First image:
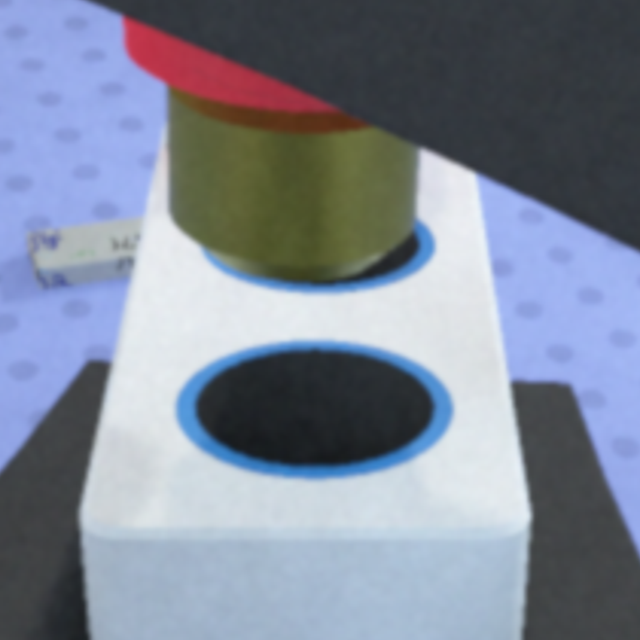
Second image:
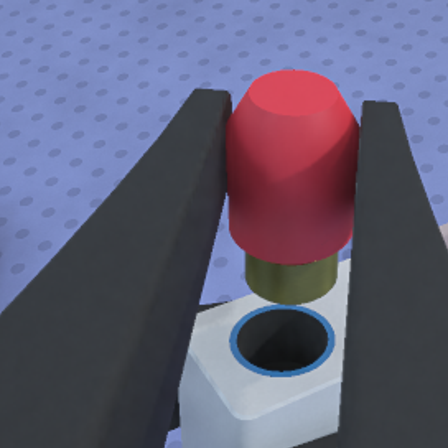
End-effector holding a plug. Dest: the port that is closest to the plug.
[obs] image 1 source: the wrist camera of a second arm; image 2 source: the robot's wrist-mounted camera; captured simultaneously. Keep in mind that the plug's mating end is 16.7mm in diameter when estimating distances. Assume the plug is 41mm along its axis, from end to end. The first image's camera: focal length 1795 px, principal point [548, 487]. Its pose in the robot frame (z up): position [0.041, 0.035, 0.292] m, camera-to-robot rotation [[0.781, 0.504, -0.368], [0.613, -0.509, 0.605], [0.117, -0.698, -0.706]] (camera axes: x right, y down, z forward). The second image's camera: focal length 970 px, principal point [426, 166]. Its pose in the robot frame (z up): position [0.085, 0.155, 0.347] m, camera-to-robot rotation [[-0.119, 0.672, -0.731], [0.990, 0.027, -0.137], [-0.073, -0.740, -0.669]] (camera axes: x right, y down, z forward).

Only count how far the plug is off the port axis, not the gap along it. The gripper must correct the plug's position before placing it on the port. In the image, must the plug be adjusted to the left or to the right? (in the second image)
To the left
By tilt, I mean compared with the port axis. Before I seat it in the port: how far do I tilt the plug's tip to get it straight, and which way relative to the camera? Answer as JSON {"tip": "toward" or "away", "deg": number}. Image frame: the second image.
{"tip": "toward", "deg": 2}
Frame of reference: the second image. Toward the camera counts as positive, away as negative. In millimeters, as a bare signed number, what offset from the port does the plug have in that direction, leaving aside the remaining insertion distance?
-3
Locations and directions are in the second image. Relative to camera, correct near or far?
Near
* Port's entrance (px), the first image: [315, 405]
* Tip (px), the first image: [293, 242]
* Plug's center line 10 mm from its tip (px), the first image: [295, 104]
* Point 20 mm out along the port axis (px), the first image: [314, 137]
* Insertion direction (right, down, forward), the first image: [-0.06, 0.84, 0.54]
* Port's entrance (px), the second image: [282, 339]
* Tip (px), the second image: [291, 283]
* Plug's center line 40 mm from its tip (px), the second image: [293, 95]
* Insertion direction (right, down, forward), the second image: [-0.09, 0.84, 0.54]
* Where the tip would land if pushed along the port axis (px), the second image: [290, 329]
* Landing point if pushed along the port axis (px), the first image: [294, 388]
